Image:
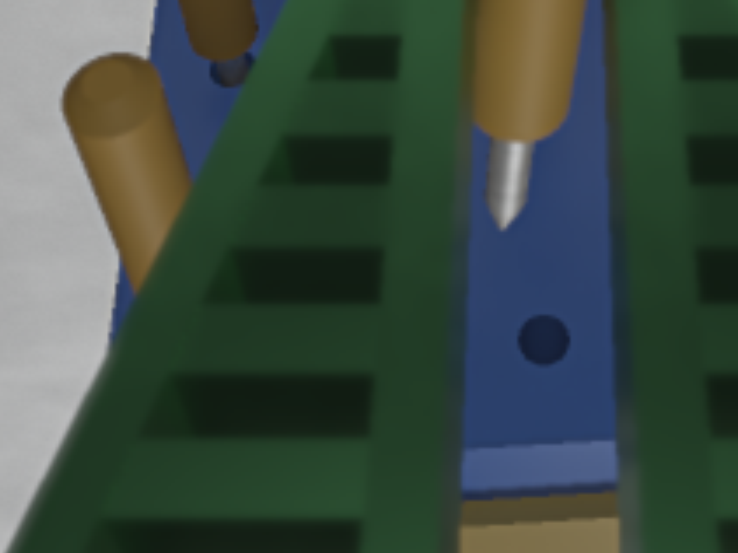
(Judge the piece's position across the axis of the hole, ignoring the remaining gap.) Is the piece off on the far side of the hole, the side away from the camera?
No
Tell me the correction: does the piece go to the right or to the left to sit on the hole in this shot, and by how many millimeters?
To the right, 3 millimeters
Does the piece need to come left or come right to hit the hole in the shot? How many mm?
Right, 3 mm
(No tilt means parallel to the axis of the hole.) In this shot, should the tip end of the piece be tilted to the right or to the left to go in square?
It should be tilted to the right.
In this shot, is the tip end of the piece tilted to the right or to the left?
It's tilted to the left.
